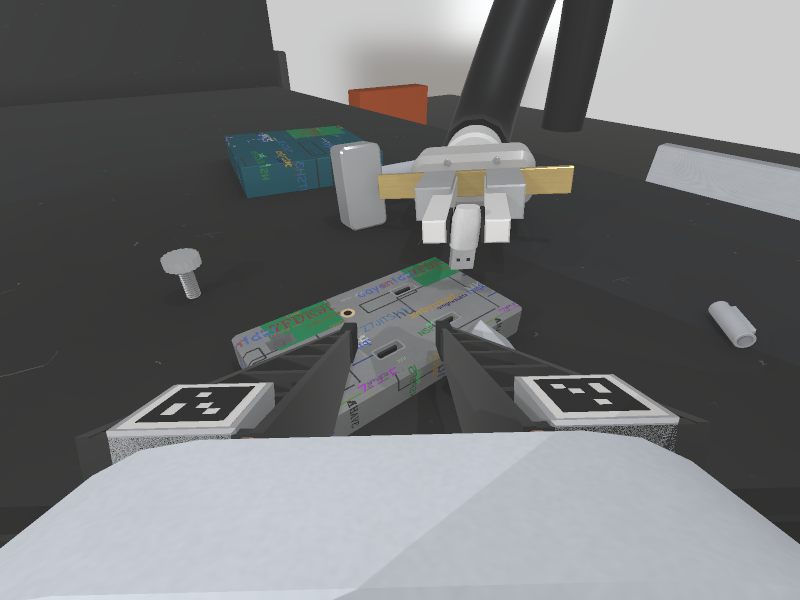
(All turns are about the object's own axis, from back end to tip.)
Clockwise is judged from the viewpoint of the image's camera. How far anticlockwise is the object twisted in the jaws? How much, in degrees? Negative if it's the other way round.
18

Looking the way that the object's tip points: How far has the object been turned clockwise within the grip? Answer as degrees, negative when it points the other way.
-18

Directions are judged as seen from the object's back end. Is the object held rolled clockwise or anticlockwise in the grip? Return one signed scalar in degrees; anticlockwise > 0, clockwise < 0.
18

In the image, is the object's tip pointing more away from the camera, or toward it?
Away
